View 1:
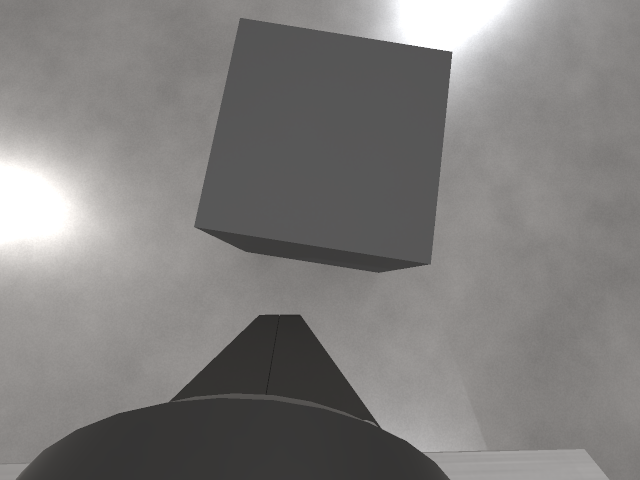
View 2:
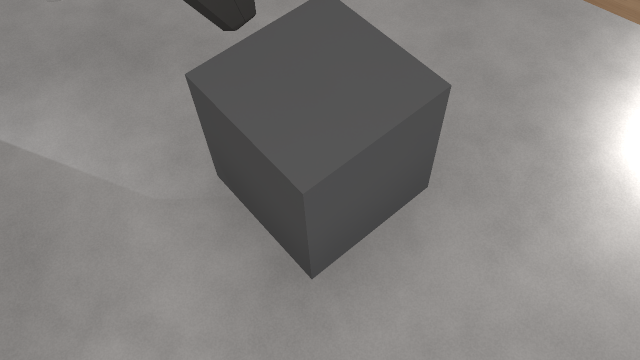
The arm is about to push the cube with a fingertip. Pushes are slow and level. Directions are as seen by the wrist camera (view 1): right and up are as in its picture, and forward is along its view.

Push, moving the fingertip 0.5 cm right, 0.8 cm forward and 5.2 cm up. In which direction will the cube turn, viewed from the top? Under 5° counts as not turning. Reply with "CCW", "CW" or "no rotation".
CW

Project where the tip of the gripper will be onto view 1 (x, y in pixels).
(299, 166)

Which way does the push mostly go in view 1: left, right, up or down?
up
